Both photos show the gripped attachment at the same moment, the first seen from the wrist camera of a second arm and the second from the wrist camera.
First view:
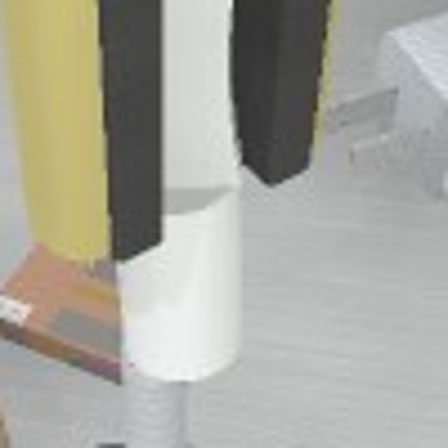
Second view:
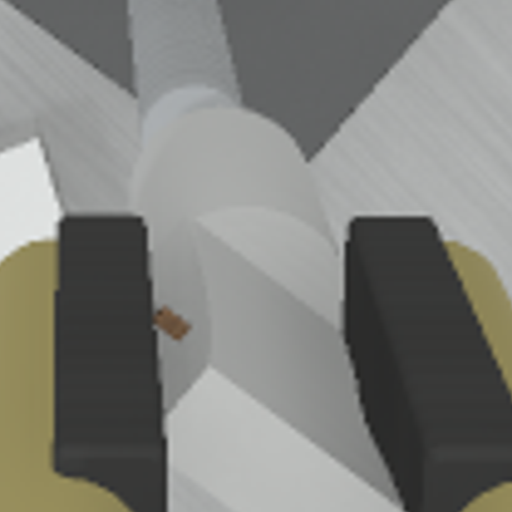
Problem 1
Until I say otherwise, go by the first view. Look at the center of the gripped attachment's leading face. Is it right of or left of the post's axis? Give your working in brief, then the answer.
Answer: Leading end at (183, 340), post at (154, 346)
Gap along the axis ≈ 3.0 mm
Pushed straight on, it lands at (182, 357)
Its miss has a component of 28.7 px right
Scale that way ≈ 8.0 px/mm
Offset = 28.7 / 8.0 = 3.6 mm
So: right
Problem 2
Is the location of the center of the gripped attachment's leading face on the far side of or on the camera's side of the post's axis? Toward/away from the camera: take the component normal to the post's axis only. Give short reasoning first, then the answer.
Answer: The first view: leading end at (183, 340), post at (154, 346)
The second view: leading end at (220, 194), post at (195, 136)
Let g be the gap along the axis, d the offset away from the first view's camera, and s the offset to the right in the first view
s ≈ 3.6 mm
In the first view it looks 0.6 mm out along the axis: 0.68 g + 0.74 d - 0.01 s = 0.6
In the second view it looks 4.7 mm out along the axis: 0.37 g - 0.65 d + 0.66 s = 4.7
Solving: g = 3.0 mm, d = -1.9 mm
So: camera's side
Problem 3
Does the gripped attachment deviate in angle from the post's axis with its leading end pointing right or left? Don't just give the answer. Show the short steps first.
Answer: Leading end at (183, 340)
30 mm back along its center line: (170, 118)
If it were straight, that would be at (187, 129)
The difference has a component of 16.3 px left
At about 9.93 px/mm, that's 16.3 / 9.93 = 1.6 mm
Its tail end leans asin(1.6 / 30) = 3° that way, so its leading end points right
So: right
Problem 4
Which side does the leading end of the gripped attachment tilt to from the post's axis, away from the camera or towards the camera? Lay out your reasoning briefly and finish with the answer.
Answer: If it were straight, the gripped attachment would be seen about 43° from end-on
It's seen about 46° from end-on
Its tail end leans 46 - 43 = 3° away from the camera, so its leading end points towards the camera
So: towards
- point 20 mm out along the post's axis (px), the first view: (152, 219)
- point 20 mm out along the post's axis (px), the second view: (213, 243)
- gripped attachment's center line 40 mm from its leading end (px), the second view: (268, 416)
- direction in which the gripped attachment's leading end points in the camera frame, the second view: [0.01, -0.16, 0.99]
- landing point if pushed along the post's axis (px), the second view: (217, 179)
